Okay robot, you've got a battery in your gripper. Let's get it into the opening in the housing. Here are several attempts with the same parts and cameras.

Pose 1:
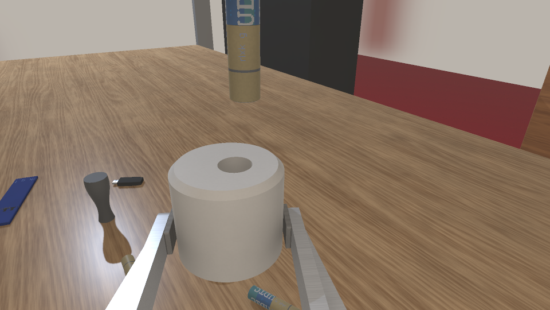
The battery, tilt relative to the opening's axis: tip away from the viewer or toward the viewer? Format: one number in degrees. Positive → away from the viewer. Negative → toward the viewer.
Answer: 0

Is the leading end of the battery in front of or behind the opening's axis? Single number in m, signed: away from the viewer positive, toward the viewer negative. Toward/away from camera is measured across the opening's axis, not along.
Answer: -0.0006

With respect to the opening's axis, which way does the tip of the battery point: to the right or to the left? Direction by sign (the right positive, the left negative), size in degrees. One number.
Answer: 0
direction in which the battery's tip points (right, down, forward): [-0.01, 0.90, 0.44]
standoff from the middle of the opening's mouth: 0.0254 m

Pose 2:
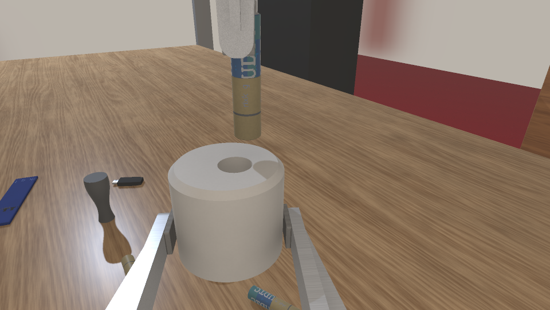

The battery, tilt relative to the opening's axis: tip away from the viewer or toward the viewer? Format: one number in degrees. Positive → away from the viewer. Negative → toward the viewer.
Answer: +2

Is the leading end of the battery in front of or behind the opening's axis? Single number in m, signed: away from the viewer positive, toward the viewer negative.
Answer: +0.0092

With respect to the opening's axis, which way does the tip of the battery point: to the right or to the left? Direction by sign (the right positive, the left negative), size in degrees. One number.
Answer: 0
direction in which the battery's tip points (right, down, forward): [-0.02, 0.88, 0.47]
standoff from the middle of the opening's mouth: 0.0079 m

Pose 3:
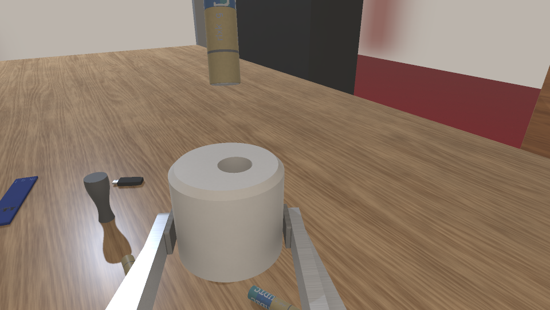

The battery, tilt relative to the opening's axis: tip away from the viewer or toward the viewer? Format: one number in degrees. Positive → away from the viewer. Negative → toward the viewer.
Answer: -18

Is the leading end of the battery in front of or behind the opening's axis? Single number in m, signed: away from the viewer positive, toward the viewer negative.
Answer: +0.0016

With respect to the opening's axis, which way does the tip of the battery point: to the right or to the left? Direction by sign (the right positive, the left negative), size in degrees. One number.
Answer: +1
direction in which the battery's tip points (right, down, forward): [0.05, 0.99, 0.14]
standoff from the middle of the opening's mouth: 0.0298 m
